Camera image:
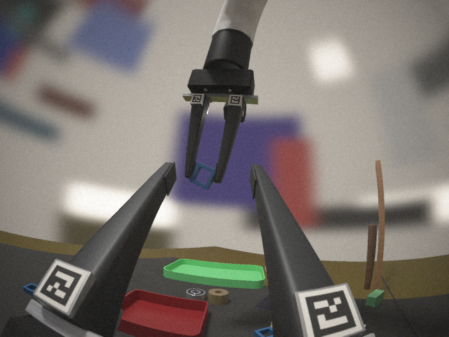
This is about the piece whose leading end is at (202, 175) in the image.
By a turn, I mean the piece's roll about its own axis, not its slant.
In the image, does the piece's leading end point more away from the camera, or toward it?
Toward
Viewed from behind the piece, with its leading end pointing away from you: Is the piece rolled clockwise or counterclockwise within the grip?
Counterclockwise
